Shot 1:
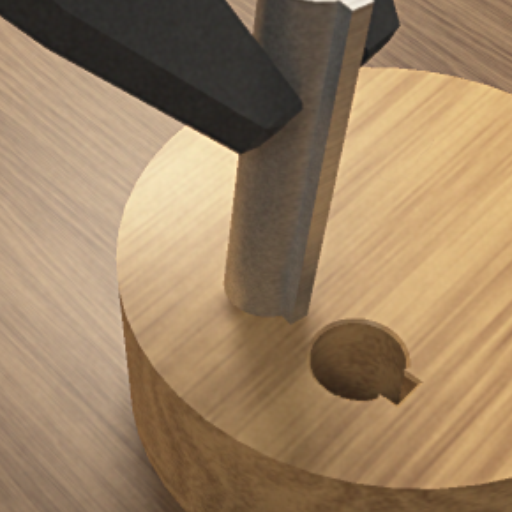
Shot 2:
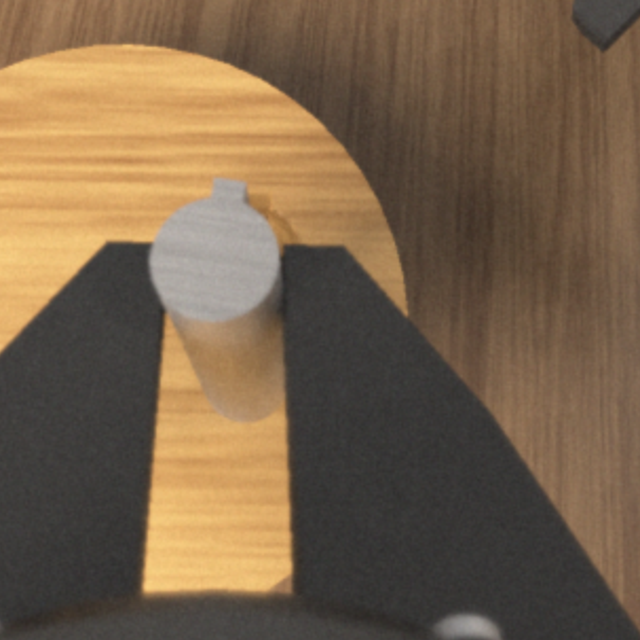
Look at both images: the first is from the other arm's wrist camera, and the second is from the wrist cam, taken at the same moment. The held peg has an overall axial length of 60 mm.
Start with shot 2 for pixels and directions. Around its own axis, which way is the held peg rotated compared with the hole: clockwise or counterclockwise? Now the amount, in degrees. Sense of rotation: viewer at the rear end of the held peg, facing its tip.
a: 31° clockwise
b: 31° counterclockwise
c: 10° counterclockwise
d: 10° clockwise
d
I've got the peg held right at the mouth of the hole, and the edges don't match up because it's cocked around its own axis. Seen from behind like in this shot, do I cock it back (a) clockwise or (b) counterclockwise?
b
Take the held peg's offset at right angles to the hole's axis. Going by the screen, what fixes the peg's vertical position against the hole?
Bring it higher
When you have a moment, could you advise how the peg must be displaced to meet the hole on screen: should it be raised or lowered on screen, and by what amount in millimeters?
Raised, 21.3 mm
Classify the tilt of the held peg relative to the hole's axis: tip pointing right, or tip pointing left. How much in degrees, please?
Right, 5°
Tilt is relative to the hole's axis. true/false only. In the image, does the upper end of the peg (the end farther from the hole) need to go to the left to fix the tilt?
false
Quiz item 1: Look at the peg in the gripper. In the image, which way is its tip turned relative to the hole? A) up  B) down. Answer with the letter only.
B
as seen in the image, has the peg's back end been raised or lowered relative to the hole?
it's been raised.
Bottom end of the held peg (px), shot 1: x=264, y=286
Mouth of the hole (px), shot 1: x=358, y=358
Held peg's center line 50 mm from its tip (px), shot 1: x=304, y=33
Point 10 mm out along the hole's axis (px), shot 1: x=364, y=320
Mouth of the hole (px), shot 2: x=252, y=250
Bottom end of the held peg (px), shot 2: x=246, y=377
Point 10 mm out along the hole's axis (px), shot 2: x=254, y=231
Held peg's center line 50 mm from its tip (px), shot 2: x=221, y=284
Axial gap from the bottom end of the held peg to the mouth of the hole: 0.8 mm
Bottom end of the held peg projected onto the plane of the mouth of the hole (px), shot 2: x=246, y=378
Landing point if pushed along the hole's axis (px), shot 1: x=264, y=289
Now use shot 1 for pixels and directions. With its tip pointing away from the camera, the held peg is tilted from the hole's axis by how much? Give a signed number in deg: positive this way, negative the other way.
-3
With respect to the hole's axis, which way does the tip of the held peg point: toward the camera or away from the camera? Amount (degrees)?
Toward, 3°
